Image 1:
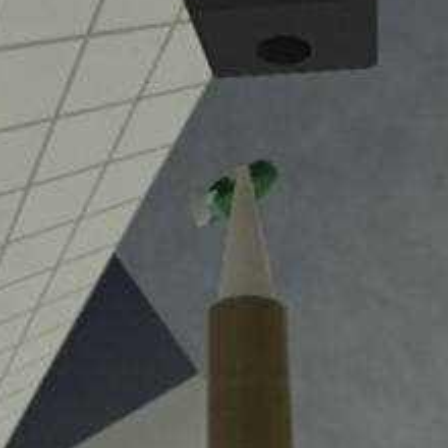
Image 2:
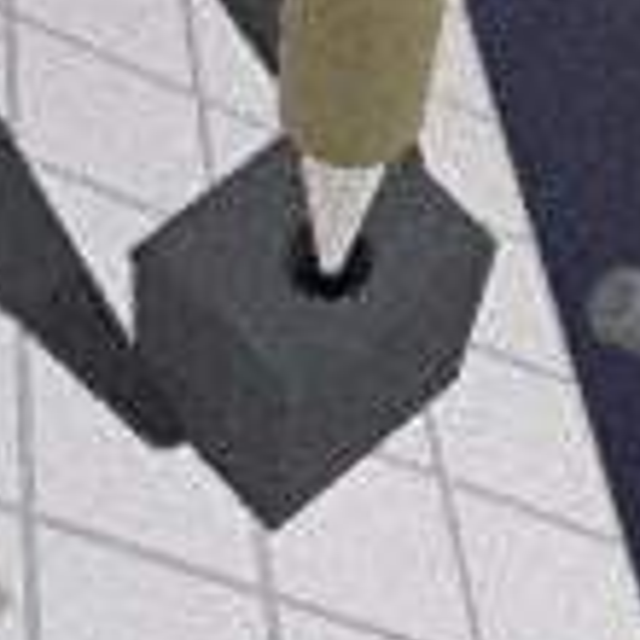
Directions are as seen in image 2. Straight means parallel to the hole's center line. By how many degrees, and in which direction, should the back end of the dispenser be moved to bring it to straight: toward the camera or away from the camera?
4.7°, toward the camera

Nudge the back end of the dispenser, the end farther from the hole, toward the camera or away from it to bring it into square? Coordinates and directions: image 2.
Toward the camera

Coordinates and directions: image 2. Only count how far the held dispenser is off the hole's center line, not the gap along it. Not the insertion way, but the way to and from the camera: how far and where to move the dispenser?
10.7 mm farther from the camera

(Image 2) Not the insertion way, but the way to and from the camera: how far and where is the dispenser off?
10.7 mm too close to the camera
